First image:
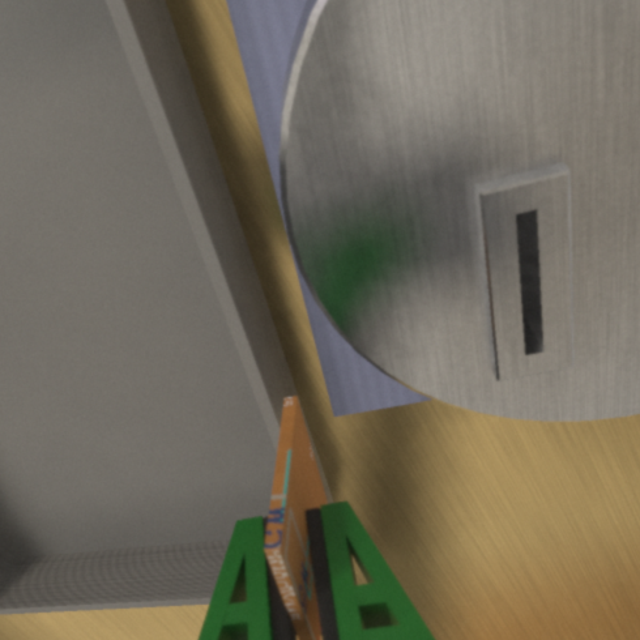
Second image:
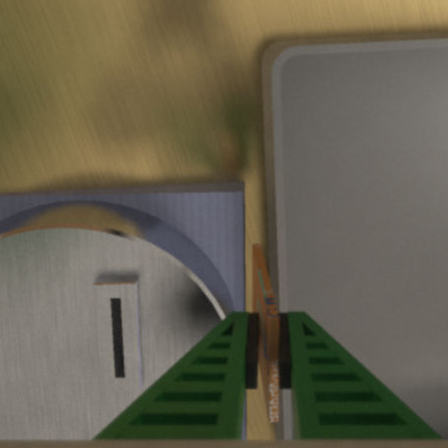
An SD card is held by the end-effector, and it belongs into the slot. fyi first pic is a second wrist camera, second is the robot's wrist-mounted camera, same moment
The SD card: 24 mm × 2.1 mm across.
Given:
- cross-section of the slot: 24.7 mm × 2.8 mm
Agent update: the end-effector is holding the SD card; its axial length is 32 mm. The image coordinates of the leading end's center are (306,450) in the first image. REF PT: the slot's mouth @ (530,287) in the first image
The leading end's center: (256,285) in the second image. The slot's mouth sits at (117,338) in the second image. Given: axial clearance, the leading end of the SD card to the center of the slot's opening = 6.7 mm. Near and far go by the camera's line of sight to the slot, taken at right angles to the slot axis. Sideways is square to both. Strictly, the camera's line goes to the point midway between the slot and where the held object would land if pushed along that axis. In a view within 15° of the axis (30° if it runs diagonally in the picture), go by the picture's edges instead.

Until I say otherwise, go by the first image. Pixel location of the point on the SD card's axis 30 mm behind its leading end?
(294,596)
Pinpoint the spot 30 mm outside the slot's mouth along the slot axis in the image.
(606,409)
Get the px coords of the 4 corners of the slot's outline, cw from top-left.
(515,214), (537,209), (544,352), (524,355)
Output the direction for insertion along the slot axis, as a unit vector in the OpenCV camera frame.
[0.12, -0.58, 0.81]
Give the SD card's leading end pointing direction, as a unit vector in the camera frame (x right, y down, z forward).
[0.20, -0.59, 0.78]
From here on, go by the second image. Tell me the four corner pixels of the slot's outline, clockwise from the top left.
(110,298), (120,297), (125,377), (115,378)
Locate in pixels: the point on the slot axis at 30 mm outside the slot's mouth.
(86,425)
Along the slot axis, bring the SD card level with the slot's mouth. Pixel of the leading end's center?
(255,272)
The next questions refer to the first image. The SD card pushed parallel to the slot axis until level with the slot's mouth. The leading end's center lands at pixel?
(305,426)
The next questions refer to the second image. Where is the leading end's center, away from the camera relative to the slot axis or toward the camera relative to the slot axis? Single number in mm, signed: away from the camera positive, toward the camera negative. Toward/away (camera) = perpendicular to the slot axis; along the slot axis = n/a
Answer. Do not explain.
-25.6
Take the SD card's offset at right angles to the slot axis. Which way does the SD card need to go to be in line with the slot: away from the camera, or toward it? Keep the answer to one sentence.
It needs to go away from the camera.
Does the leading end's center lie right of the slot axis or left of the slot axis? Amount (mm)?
right, 34.2 mm
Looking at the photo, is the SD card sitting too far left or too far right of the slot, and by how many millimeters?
Too far right, 34.2 mm
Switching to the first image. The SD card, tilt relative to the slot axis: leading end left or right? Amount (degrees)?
right, 5°
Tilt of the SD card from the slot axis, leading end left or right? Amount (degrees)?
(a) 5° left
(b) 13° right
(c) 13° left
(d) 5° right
d
